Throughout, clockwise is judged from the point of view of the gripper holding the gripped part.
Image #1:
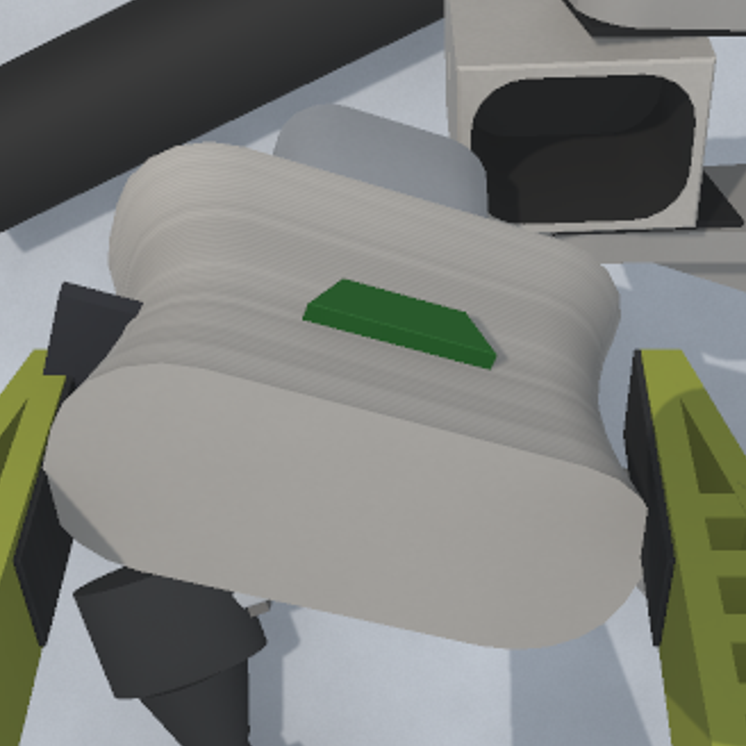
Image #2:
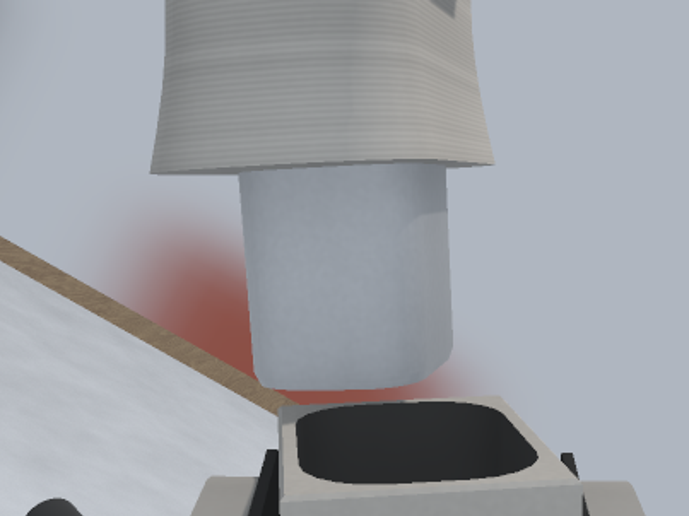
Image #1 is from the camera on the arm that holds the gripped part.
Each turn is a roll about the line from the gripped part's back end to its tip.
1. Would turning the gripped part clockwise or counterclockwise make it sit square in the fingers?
counterclockwise

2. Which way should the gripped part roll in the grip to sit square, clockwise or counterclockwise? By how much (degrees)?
19° counterclockwise
